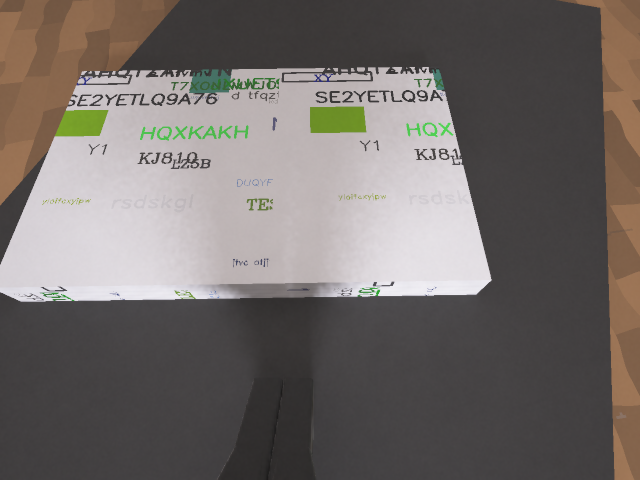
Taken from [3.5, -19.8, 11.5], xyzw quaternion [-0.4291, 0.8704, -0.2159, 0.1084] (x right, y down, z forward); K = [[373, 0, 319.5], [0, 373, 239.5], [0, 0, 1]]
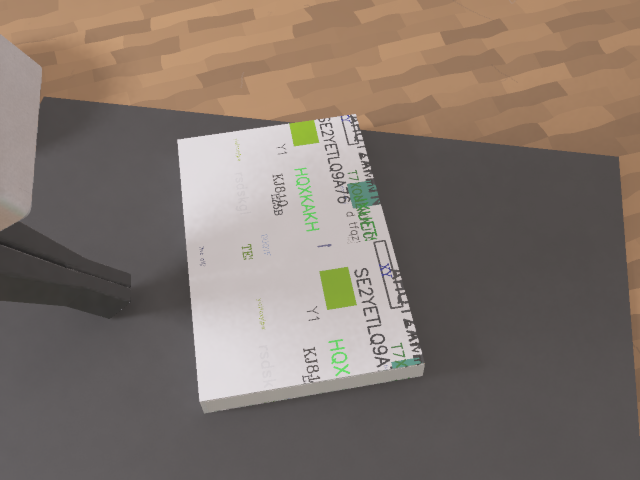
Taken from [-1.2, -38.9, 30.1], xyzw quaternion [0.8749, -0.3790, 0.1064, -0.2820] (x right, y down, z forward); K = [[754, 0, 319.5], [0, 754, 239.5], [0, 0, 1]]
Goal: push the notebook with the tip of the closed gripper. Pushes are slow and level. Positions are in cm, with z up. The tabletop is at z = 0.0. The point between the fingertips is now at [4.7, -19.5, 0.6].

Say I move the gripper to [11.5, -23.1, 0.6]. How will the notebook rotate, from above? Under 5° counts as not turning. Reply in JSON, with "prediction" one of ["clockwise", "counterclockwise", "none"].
{"prediction": "none"}
